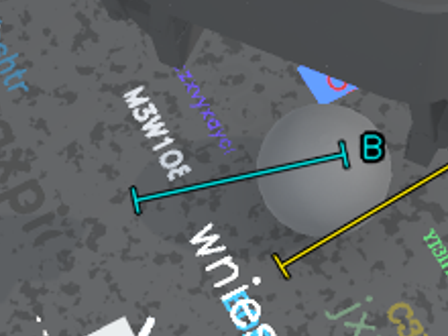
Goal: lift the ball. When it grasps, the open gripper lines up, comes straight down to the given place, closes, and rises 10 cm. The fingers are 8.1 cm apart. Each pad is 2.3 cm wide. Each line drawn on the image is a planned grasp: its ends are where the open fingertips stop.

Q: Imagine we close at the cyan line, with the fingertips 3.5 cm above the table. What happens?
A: A finger hits the ball on the way in.
